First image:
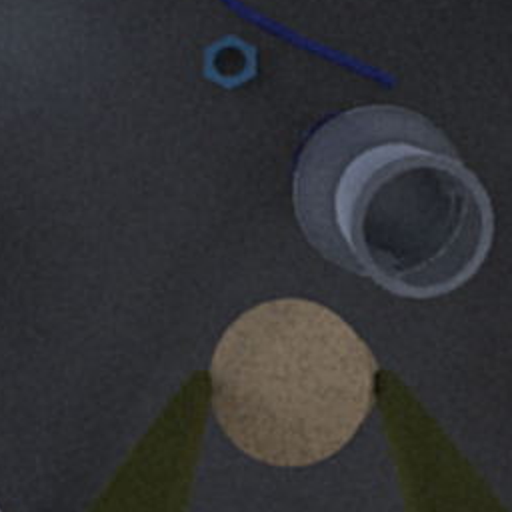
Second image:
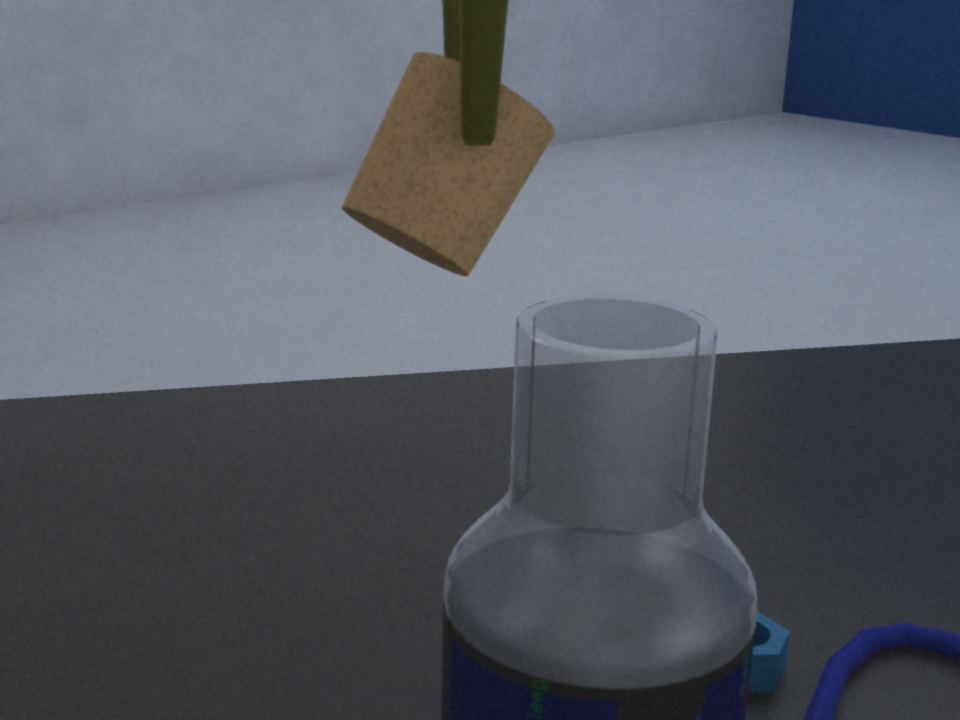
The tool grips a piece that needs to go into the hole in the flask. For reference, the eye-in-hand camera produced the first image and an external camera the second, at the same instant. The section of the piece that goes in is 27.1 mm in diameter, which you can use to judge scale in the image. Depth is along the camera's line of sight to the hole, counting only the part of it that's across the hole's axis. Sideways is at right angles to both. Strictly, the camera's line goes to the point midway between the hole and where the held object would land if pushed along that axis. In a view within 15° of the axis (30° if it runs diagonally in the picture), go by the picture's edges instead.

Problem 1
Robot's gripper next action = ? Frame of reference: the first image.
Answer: Swing the piece's back end 3° right and 34° farther from the camera, pivoting on its leading end. Shift the piece 34.8 mm right and 20.6 mm closer to the camera. Then push it straight in.
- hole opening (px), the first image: (424, 228)
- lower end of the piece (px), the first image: (323, 381)
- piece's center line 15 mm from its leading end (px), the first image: (307, 381)
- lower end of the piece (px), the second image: (405, 242)
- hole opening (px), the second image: (616, 322)
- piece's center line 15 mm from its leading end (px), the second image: (444, 167)
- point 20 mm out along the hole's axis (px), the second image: (623, 203)
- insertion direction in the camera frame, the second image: [-0.03, 0.94, 0.33]
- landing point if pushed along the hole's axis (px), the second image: (404, 286)
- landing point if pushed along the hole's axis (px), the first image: (321, 363)
